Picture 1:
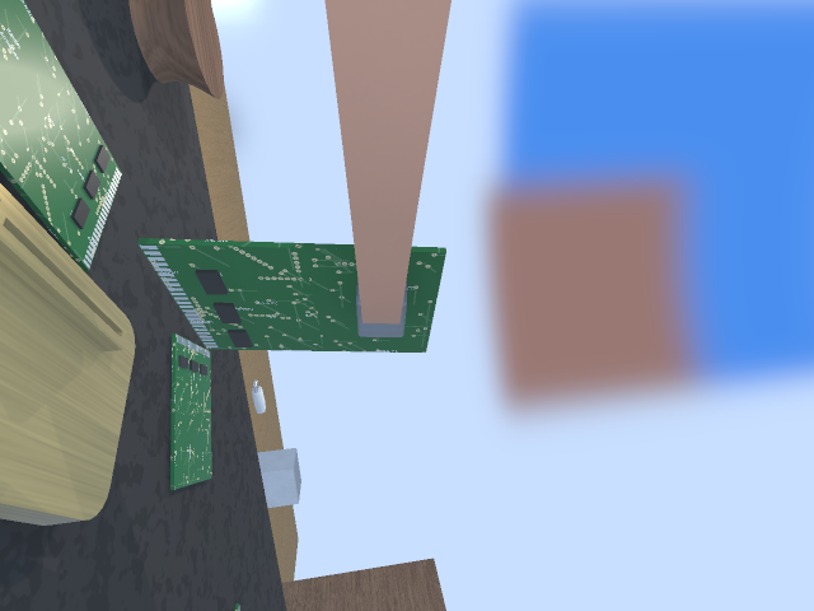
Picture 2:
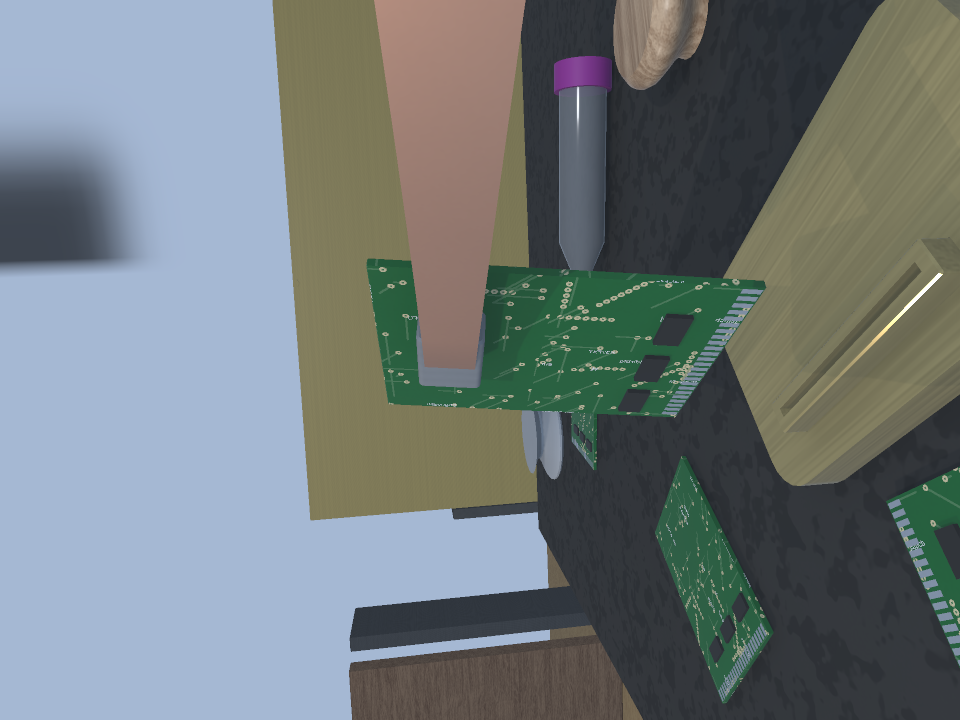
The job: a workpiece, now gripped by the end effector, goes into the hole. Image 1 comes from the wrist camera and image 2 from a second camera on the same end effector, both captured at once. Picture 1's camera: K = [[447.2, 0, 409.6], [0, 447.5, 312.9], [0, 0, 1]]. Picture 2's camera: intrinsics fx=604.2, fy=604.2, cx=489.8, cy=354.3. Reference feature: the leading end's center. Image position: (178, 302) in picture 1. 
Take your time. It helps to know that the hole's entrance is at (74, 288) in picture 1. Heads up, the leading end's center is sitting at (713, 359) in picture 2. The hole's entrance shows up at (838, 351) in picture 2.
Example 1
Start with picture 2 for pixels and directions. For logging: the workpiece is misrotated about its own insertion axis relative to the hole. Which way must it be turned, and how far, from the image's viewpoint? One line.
counterclockwise 2.1 degrees

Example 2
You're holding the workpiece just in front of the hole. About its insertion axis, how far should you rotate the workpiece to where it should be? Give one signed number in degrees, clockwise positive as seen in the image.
-2.1°

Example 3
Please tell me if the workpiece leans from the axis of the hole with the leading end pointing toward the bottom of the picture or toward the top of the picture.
down

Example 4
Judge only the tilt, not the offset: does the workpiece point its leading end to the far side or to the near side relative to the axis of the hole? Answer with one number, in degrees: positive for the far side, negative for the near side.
-4.2

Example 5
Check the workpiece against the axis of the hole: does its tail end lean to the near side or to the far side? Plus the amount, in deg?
4.2° to the far side

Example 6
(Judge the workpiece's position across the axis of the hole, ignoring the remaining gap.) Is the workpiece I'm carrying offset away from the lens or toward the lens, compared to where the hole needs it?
It's offset away from the lens.

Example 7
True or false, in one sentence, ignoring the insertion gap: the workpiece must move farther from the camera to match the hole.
False, it must not move farther from the camera.

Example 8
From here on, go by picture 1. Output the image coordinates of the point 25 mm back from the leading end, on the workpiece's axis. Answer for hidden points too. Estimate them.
(272, 305)

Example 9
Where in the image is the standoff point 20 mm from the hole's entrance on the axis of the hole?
(157, 282)

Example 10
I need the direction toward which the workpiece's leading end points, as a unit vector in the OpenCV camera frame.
[-1.00, -0.02, -0.06]

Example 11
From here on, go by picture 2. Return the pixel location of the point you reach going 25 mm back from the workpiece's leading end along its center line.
(594, 354)

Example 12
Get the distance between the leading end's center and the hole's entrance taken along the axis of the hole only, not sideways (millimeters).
23.6

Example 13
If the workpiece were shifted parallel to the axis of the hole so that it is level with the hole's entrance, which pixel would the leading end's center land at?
(817, 353)

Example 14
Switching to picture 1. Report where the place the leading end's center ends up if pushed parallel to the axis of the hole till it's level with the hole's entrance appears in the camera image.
(83, 310)

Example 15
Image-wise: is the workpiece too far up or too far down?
Too far down

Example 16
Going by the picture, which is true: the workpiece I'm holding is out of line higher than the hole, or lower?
lower

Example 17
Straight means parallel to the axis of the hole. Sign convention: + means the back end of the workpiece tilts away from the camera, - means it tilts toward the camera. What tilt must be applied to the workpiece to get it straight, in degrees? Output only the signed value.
+4.1
